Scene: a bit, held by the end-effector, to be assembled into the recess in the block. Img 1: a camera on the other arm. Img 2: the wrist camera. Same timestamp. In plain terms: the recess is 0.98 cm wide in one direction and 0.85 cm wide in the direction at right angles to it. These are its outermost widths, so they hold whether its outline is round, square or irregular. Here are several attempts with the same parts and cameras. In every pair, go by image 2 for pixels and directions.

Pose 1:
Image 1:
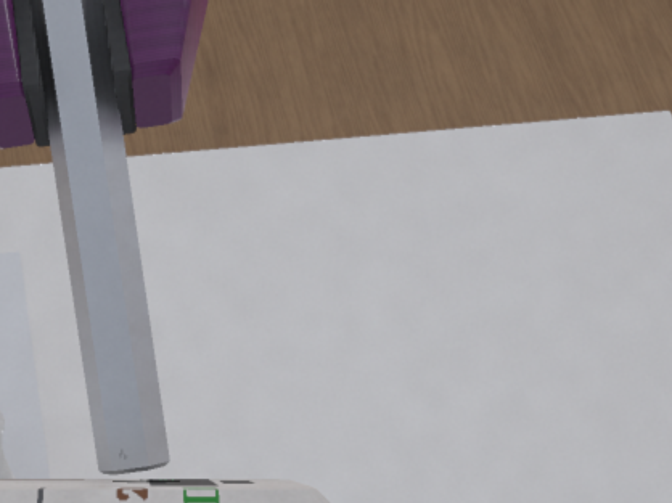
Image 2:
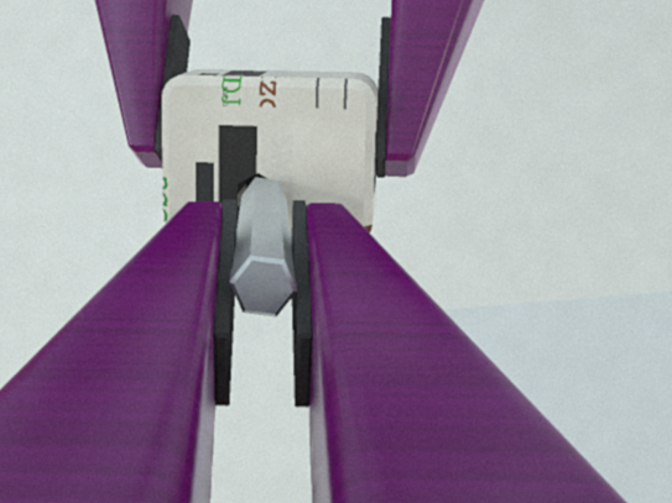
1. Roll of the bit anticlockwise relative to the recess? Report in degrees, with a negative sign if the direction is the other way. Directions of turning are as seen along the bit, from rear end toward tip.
23

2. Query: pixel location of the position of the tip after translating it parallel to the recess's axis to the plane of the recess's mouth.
(265, 196)

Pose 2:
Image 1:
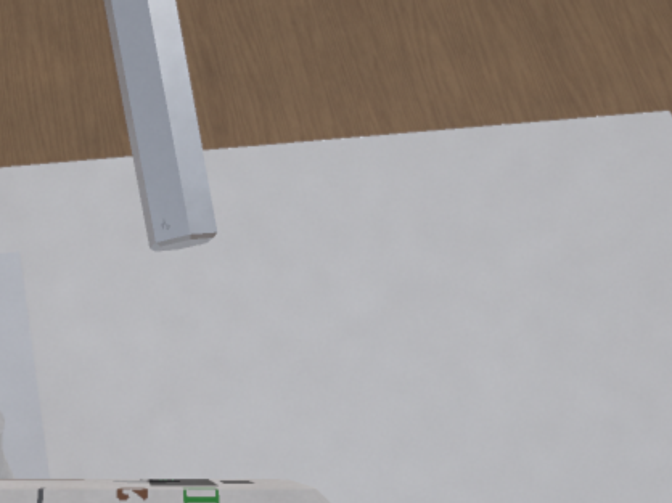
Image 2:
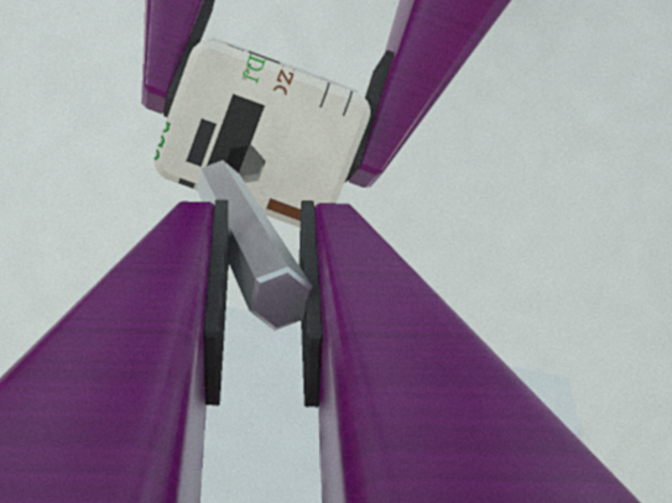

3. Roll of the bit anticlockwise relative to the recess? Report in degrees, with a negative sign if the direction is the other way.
9

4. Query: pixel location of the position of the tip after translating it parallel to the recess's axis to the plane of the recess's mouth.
(225, 159)

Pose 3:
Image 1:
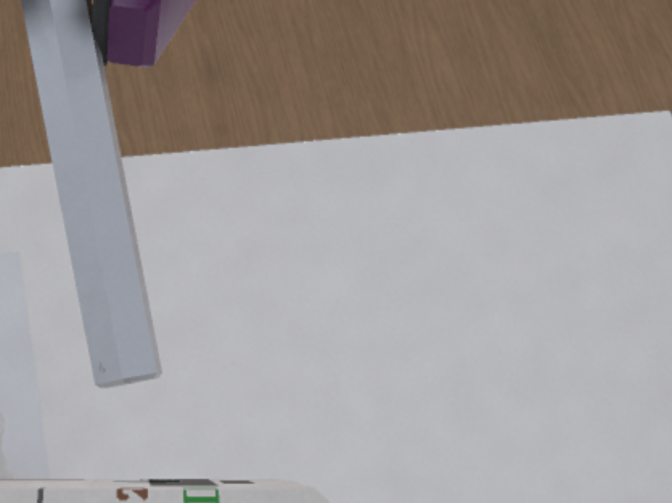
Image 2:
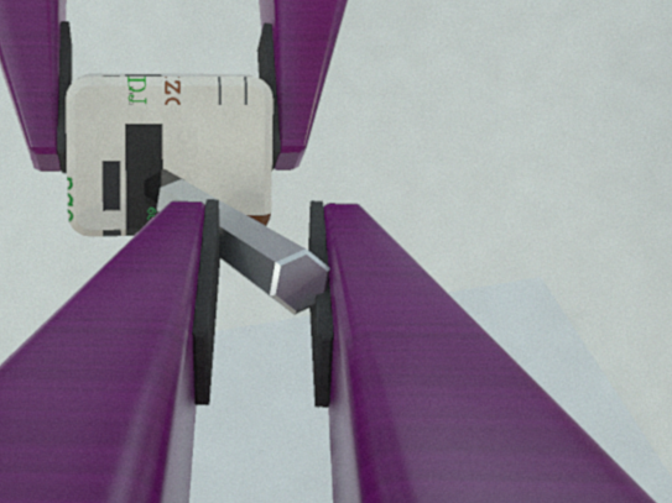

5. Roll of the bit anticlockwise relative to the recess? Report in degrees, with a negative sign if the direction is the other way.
-10

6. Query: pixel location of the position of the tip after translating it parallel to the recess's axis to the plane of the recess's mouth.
(174, 191)

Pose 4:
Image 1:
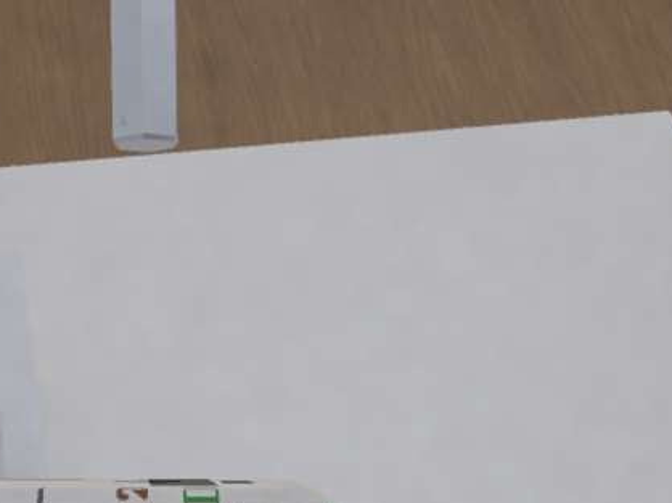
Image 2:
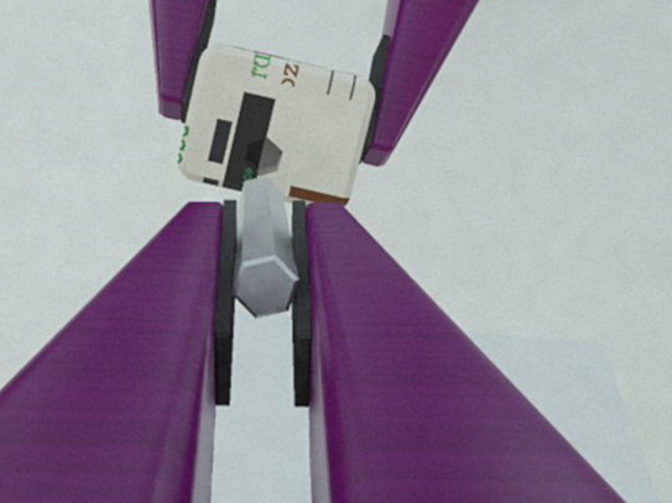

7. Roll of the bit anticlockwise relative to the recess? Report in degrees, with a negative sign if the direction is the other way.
-4

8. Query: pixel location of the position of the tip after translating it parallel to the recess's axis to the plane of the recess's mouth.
(261, 167)

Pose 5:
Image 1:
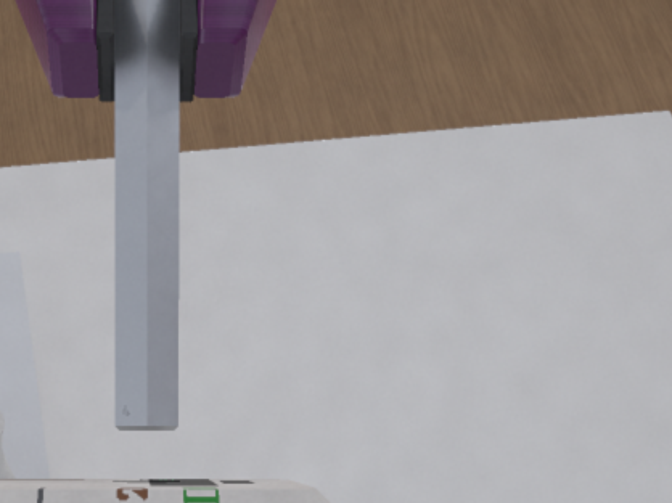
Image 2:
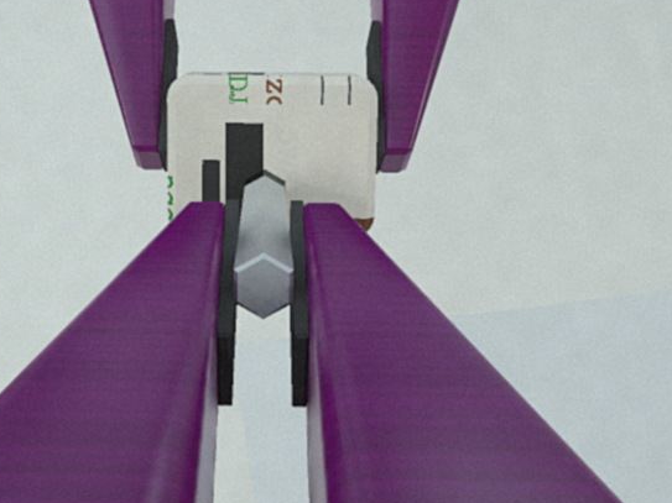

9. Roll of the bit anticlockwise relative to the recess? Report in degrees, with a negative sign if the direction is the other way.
0

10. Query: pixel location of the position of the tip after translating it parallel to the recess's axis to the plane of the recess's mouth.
(264, 192)

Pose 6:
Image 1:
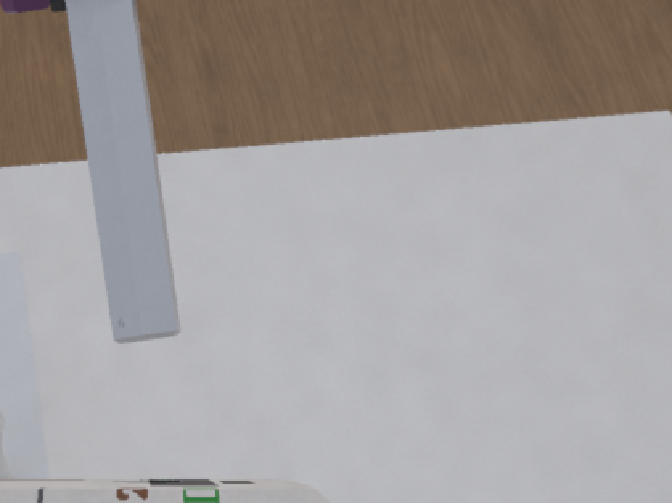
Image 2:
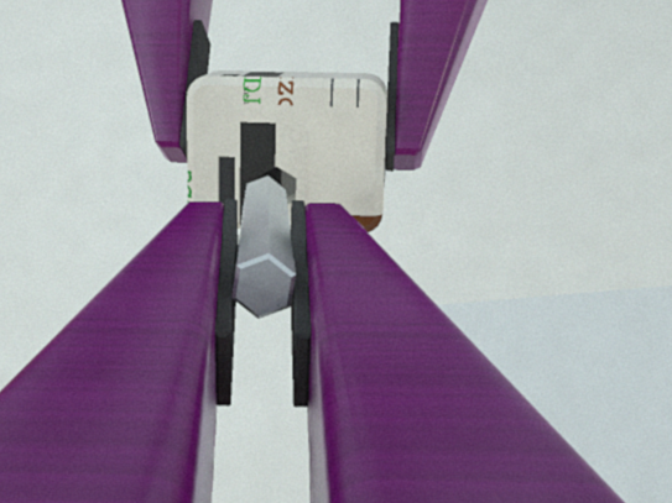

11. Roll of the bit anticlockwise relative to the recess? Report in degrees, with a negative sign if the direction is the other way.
-9

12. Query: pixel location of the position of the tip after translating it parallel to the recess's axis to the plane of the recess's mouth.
(276, 180)
